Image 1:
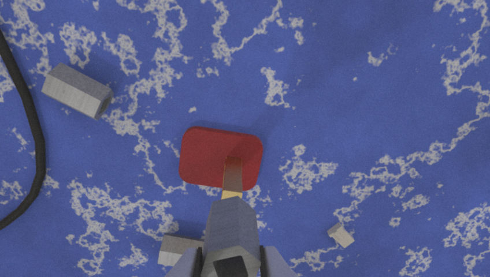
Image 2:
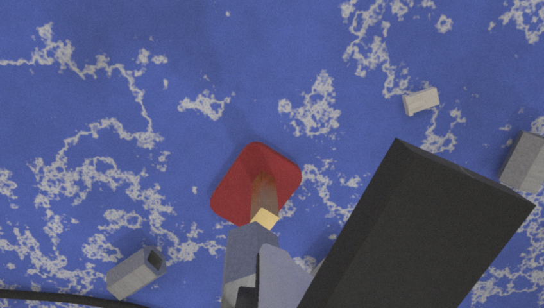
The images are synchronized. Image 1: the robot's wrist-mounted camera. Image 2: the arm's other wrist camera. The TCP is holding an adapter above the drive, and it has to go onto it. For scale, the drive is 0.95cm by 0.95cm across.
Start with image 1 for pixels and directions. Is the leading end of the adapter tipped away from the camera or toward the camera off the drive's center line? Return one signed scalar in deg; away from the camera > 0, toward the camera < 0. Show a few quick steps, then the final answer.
Leading end at (230, 216)
20 mm back along its center line: (230, 251)
If it were straight, that would be at (229, 249)
The difference has a component of 2.0 px away from the camera
At about 2.3 px/mm, that's 2.0 / 2.3 = 0.9 mm
Its rear end leans asin(0.9 / 20) = 3° that way, so its leading end points toward the camera
Answer: -3

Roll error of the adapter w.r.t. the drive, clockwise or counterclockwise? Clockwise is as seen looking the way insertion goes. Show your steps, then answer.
Across its leading end, its midline runs from (208, 221) to (254, 210)
Matched to the drive, that would run from (207, 213) to (254, 218)
So it's rolled about 24° counterclockwise
Answer: Counterclockwise

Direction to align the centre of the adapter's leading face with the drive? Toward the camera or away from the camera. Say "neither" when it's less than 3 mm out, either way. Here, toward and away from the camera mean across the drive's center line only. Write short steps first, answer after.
Image 1: leading end at (230, 216), drive at (231, 200)
Image 2: leading end at (251, 244), drive at (264, 220)
Let g be the gap along the axis, d the offset away from image 1's camera, and s the offset to the right in image 1
s ≈ 0.2 mm
In image 1 it looks 6.4 mm out along the axis: 0.53 g + 0.85 d = 6.4
In image 2 it looks -5.1 mm across the axis (right is positive): 0.88 d + 0.47 s = -5.1
Solving: g = 21.5 mm, d = -5.9 mm
Answer: Away

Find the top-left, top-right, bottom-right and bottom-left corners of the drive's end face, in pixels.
(222, 190), (242, 193), (239, 209), (220, 207)

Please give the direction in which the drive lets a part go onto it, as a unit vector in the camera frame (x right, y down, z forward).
[-0.02, -0.35, 0.94]

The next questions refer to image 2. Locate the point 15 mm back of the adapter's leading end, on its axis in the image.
(251, 271)

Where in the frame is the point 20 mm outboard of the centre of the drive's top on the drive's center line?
(264, 248)

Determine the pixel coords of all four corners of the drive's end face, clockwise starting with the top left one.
(261, 207), (279, 217), (267, 233), (249, 223)

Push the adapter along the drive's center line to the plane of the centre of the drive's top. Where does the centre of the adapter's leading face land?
(252, 214)

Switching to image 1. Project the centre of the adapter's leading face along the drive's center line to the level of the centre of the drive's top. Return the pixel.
(232, 189)
